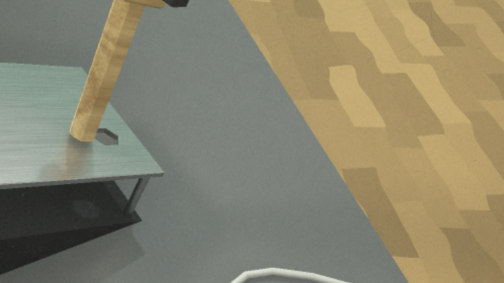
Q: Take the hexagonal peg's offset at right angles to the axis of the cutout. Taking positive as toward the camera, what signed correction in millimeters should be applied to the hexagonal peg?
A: -10 mm
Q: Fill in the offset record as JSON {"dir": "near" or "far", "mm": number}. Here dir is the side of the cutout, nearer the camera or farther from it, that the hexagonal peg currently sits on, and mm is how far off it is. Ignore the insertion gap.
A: {"dir": "near", "mm": 10}
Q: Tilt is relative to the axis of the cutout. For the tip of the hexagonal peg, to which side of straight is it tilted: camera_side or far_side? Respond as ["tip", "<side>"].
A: ["tip", "camera_side"]
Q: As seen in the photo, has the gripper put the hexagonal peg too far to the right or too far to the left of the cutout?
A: It has put it too far to the left.
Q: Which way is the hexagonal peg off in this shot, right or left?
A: It's off to the left.
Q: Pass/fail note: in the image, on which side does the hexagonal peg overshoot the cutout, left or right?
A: Left
